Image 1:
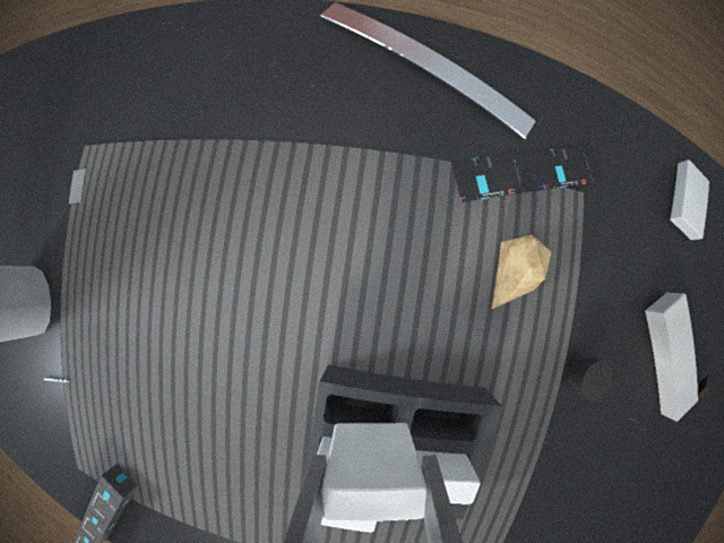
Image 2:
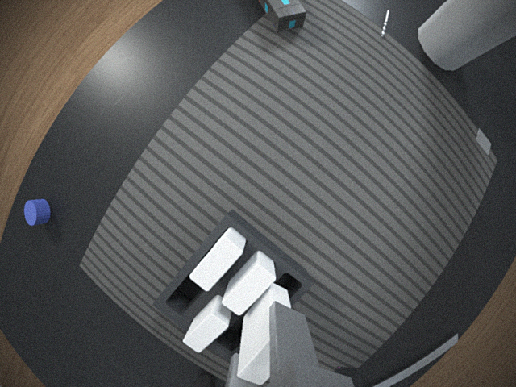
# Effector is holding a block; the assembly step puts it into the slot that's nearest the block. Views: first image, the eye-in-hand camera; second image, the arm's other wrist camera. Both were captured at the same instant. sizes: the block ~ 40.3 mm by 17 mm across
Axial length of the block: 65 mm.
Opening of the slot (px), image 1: (360, 414)
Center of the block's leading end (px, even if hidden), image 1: (371, 436)
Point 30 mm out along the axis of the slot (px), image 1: (358, 438)
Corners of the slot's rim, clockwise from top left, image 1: (327, 393), (399, 405), (393, 434), (322, 422)
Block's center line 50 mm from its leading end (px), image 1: (373, 486)
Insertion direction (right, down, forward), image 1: [0.04, 0.00, 1.00]
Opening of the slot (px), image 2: (277, 296)
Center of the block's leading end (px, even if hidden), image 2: (265, 305)
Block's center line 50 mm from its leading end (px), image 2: (266, 346)
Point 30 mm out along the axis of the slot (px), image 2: (279, 314)
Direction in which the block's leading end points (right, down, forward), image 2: [0.01, -0.08, 1.00]
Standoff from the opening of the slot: 12.9 mm
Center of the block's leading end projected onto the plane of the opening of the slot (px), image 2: (264, 297)
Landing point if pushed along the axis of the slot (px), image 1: (371, 426)
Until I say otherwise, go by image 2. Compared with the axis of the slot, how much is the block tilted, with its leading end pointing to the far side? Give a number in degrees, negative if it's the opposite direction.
-2.4
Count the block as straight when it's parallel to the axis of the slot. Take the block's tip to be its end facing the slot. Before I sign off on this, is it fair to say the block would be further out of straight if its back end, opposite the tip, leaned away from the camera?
Yes
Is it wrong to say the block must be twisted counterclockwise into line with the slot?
Yes
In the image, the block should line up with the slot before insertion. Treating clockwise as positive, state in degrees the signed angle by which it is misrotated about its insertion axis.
-9.9°
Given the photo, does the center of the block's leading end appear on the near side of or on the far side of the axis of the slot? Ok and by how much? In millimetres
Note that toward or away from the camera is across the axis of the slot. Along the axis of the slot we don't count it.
Far side, 0.6 mm
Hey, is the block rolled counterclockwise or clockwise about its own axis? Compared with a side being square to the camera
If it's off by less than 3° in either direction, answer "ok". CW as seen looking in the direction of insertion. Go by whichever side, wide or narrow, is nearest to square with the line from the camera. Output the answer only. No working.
Clockwise
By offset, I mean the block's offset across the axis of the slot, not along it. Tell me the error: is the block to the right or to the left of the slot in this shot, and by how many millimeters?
To the left, 10.3 millimeters
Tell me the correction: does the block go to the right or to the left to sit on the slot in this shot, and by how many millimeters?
To the right, 10.3 millimeters
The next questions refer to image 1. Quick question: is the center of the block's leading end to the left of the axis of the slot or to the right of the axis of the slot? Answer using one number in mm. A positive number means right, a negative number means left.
6.8
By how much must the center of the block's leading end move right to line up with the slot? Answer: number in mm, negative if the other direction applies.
-6.8
